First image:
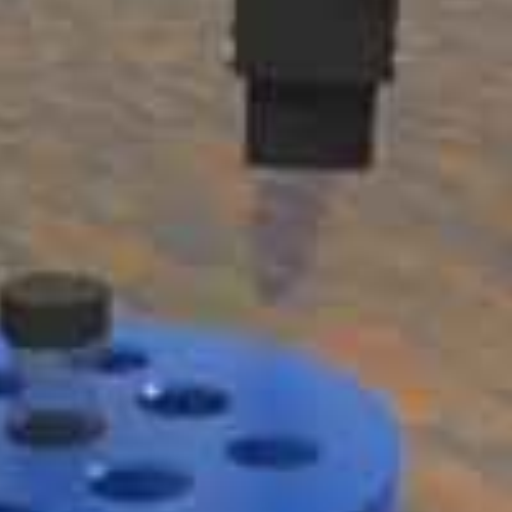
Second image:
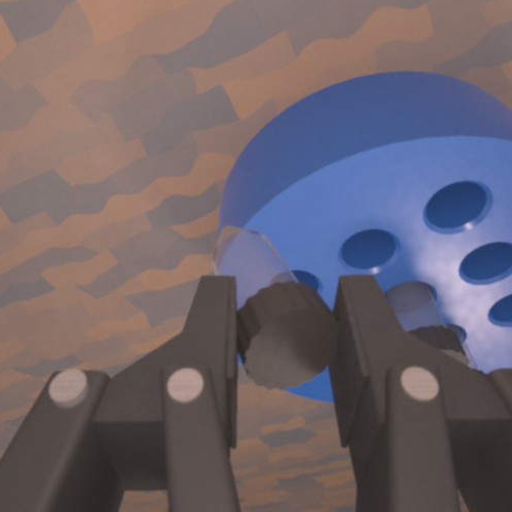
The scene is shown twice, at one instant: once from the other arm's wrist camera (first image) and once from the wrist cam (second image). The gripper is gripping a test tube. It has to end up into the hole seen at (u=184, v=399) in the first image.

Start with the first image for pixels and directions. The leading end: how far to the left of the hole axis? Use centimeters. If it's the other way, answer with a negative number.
-1.5
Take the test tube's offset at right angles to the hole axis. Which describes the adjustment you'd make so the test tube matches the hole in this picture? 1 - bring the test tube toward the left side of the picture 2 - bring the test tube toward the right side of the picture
1
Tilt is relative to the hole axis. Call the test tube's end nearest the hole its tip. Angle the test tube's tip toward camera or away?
toward
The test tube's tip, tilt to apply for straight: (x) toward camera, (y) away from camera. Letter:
x
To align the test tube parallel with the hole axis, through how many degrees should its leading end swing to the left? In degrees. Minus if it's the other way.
-10
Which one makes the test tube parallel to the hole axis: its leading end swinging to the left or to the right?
right
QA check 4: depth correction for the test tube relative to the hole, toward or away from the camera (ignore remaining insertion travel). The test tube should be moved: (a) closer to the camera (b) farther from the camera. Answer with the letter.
a
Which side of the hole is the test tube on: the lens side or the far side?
the far side
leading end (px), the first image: (268, 299)
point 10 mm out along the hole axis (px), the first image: (185, 345)
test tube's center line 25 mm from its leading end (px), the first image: (295, 193)
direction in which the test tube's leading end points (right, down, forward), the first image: [-0.23, 0.73, 0.64]
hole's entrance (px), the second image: (369, 252)
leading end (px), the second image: (228, 231)
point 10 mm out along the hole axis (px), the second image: (377, 278)
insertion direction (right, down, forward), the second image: [0.00, -0.62, 0.79]
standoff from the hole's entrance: 0.6 cm
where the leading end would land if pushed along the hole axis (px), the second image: (228, 216)
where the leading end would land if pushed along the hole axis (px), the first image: (267, 330)
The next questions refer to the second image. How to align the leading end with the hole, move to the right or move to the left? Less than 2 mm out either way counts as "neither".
right
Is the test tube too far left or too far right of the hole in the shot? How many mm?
Left, 37 mm
